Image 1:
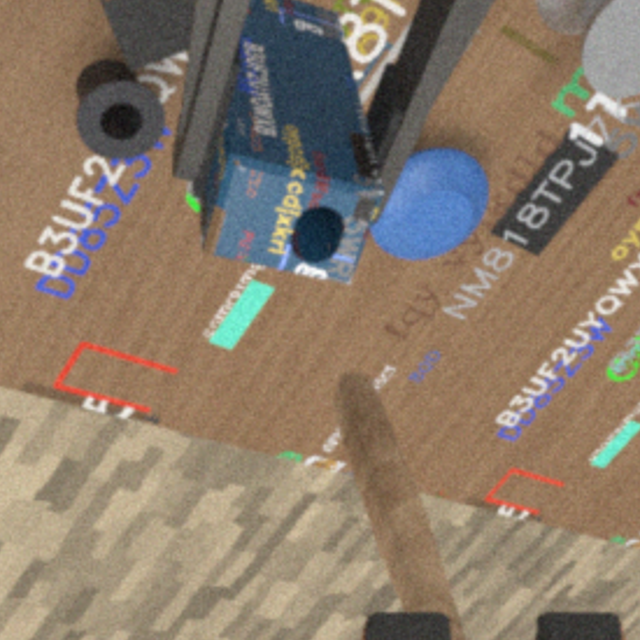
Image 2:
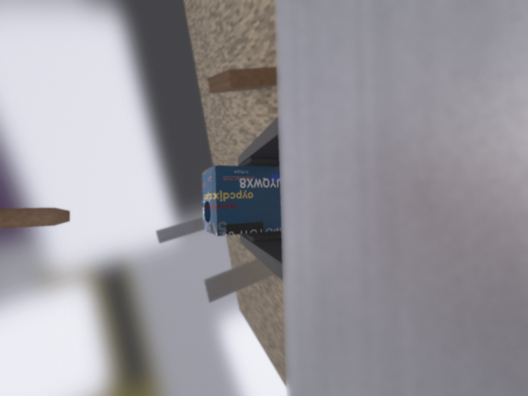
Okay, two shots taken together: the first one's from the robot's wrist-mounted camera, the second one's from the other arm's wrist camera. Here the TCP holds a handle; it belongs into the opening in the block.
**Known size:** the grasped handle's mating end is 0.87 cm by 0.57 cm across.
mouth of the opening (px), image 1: [317, 234]
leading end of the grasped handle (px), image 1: [349, 386]
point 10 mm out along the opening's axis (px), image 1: [323, 267]
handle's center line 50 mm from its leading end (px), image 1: [420, 581]
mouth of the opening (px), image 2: [207, 211]
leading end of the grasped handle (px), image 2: [69, 216]
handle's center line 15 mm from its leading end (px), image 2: [6, 218]
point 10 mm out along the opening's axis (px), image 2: [182, 212]
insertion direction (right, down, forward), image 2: [0.91, -0.03, 0.42]
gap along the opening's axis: 46 mm
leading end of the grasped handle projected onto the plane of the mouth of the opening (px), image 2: [209, 209]
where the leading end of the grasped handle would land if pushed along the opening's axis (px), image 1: [318, 217]

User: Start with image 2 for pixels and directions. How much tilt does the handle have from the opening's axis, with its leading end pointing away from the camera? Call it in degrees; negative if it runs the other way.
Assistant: 13

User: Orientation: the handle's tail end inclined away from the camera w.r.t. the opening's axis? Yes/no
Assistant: no

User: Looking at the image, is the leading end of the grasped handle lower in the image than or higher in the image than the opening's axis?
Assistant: higher

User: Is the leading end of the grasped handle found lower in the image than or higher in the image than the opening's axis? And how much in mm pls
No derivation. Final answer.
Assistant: higher, 1 mm

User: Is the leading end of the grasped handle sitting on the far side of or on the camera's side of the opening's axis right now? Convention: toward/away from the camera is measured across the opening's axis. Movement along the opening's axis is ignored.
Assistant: camera's side

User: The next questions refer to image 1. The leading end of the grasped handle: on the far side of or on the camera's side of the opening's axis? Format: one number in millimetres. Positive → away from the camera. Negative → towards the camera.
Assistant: -3

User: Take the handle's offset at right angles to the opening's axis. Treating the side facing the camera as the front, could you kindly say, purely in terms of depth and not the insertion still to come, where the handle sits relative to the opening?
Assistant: In front of it

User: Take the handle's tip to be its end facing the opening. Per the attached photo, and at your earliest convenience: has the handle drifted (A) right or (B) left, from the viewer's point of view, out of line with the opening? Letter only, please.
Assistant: A

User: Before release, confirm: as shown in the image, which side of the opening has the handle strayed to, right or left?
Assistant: Right
